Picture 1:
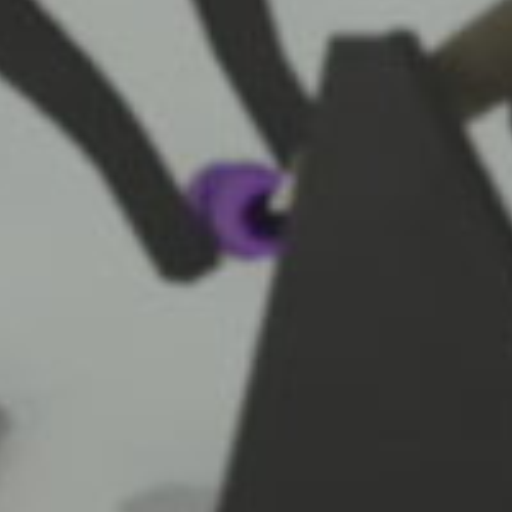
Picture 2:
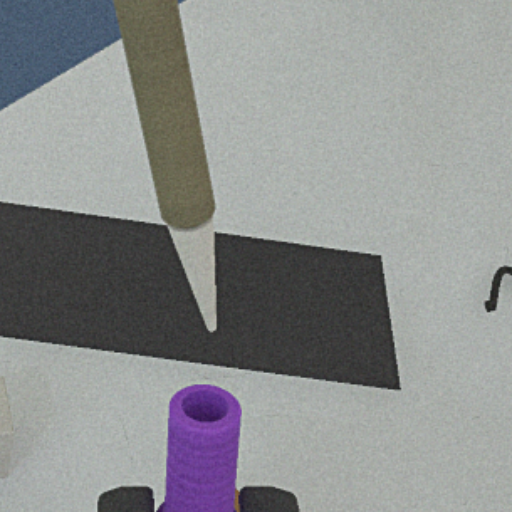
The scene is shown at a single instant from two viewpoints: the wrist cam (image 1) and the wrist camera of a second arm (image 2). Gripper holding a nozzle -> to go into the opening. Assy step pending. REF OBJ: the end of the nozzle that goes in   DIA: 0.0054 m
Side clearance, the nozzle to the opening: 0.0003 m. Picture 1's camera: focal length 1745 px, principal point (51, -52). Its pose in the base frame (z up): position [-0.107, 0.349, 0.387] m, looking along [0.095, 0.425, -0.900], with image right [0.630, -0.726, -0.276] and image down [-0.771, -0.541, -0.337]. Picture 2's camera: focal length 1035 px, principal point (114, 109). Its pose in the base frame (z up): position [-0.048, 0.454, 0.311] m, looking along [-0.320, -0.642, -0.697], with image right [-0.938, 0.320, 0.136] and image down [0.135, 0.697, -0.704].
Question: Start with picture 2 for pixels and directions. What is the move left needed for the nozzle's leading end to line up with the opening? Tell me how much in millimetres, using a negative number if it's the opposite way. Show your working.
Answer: Leading end at (212, 328), opening at (205, 406)
Gap along the axis ≈ 13.6 mm
Pushed straight in, it lands at (206, 416)
Its miss has a component of 1.9 px right
Scale that way ≈ 7.88 px/mm
Offset = 1.9 / 7.88 = 0.2 mm
So: 0.2

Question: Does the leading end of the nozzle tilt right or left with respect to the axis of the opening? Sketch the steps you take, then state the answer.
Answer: Leading end at (212, 328)
30 mm back along its center line: (169, 121)
If it were straight, that would be at (226, 103)
The difference has a component of 54.3 px left
At about 9.28 px/mm, that's 54.3 / 9.28 = 5.9 mm
Its tail end leans asin(5.9 / 30) = 11° that way, so its leading end points right
So: Right

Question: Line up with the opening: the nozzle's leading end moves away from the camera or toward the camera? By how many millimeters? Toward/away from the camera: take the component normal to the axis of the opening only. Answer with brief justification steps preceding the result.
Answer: Leading end at (212, 328), opening at (205, 406)
Gap along the axis ≈ 13.6 mm
Pushed straight in, it lands at (206, 416)
Its miss has a component of 10.1 px toward the camera
Scale that way ≈ 5.31 px/mm
Offset = 10.1 / 5.31 = 1.9 mm
So: Away, 1.9 mm

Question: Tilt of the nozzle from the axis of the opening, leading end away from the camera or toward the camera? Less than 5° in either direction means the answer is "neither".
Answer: Away

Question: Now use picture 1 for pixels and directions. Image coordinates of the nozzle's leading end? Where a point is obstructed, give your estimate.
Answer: (275, 204)

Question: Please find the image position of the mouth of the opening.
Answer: (268, 216)

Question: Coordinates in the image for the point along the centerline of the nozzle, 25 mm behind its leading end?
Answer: (343, 158)

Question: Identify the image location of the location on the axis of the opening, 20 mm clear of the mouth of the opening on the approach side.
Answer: (293, 222)

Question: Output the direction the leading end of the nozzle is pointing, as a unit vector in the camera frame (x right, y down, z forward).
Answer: [-0.13, 0.31, 0.94]

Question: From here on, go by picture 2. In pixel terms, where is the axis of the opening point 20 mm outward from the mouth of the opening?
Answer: (213, 275)

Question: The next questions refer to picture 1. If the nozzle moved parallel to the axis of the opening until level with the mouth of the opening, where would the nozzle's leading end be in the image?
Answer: (259, 201)
